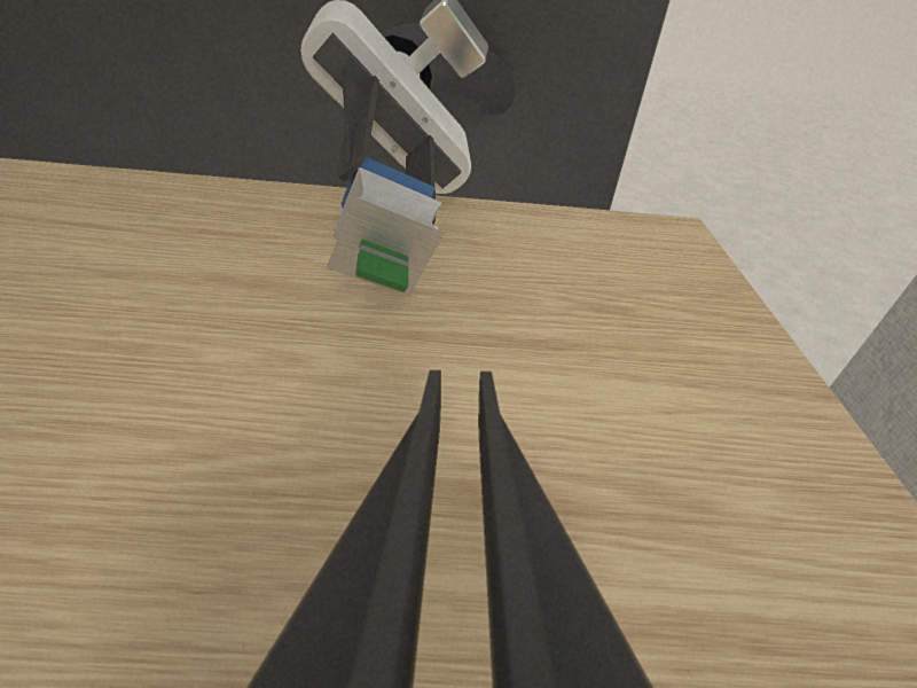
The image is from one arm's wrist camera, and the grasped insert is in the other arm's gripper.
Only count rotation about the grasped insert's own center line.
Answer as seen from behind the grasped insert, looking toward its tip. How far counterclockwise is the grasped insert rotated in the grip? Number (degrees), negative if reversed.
-22

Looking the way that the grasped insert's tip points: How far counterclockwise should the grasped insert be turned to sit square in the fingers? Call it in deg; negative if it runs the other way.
22

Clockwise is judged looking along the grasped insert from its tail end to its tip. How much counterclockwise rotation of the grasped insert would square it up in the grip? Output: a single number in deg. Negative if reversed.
22

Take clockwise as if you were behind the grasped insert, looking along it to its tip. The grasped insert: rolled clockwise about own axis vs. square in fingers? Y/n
yes
